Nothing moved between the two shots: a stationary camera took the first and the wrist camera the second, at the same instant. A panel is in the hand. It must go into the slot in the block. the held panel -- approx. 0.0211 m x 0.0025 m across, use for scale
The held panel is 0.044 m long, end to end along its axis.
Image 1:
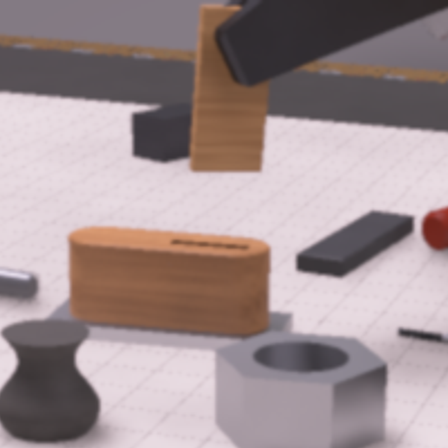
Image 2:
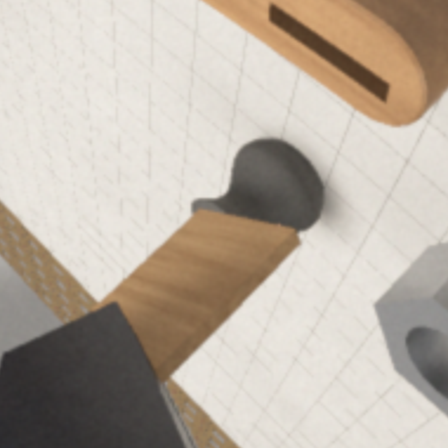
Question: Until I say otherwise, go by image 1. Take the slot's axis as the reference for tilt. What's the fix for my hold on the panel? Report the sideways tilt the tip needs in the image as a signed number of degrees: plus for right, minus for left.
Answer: 4°
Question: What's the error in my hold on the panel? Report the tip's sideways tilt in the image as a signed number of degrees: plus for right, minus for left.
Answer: -4°
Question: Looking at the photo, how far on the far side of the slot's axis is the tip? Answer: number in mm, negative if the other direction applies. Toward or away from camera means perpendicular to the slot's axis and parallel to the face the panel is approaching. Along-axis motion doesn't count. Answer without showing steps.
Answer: -13
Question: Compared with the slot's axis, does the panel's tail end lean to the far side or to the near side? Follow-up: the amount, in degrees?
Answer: Far side, 1°
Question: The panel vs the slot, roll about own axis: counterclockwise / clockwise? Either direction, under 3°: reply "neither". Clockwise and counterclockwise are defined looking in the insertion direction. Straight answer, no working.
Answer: Counterclockwise
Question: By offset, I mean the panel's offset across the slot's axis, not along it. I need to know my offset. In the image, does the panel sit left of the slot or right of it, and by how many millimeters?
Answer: Right of it, 4 mm
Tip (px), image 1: (225, 171)
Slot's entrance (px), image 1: (209, 244)
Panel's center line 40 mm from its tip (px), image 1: (236, 23)
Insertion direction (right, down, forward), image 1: [-0.04, 0.91, 0.41]
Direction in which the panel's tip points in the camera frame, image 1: [-0.10, 0.92, 0.38]
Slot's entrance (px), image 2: (327, 50)
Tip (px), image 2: (248, 223)
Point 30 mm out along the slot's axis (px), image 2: (184, 170)
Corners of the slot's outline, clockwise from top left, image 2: (269, 1), (390, 84), (385, 104), (268, 21)
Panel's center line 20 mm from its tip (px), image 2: (153, 316)
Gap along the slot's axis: 25 mm
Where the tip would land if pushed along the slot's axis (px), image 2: (354, 126)
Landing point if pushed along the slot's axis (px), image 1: (225, 257)
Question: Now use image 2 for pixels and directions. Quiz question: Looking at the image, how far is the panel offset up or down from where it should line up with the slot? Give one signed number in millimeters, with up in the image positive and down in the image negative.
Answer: -11 mm
